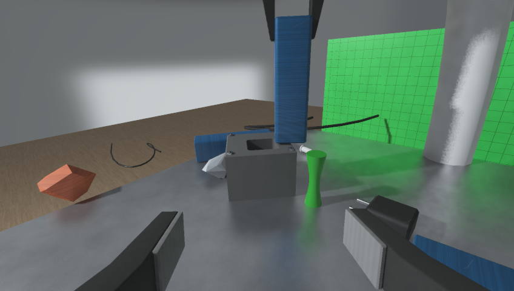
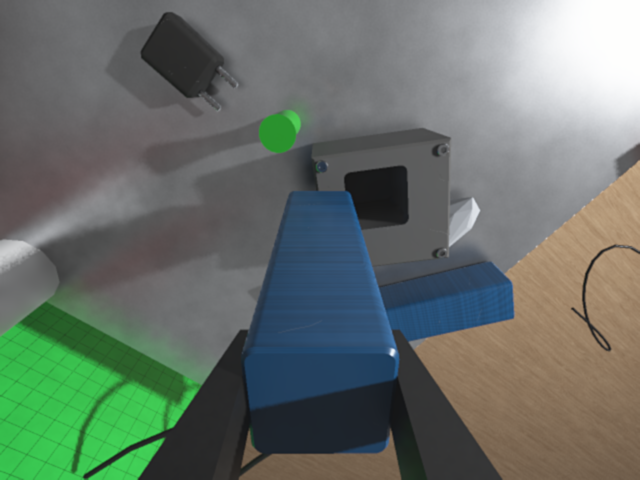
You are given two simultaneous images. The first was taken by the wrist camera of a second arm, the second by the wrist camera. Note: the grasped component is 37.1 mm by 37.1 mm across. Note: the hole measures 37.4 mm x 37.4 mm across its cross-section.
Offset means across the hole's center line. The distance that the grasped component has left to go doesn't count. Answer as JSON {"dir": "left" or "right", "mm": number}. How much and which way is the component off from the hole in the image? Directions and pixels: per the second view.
{"dir": "left", "mm": 36.8}

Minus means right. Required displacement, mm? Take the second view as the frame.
-36.8 mm

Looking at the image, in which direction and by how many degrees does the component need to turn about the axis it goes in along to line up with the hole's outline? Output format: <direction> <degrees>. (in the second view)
counterclockwise 8

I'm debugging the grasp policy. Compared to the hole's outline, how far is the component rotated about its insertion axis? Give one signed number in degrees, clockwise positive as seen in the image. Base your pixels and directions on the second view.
8°

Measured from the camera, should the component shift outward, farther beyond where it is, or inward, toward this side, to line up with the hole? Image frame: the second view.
Inward

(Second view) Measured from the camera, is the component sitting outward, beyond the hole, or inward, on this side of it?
Outward

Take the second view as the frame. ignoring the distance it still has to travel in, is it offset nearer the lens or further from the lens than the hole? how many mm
further from the lens, 2.9 mm
